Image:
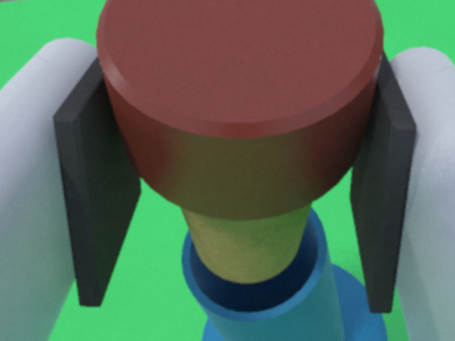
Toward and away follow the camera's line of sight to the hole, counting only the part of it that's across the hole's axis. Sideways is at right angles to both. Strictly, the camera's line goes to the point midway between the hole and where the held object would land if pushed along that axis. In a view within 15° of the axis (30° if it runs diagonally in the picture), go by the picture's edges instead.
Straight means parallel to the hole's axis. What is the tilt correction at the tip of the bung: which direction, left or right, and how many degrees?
Right, 10°
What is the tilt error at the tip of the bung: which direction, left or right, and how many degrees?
Left, 10°
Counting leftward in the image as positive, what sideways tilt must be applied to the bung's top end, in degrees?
10°
